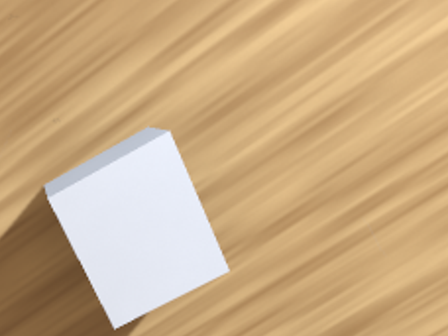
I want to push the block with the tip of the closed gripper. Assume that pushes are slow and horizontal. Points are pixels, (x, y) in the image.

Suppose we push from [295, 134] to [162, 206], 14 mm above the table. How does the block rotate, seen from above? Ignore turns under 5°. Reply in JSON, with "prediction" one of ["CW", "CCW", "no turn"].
{"prediction": "no turn"}
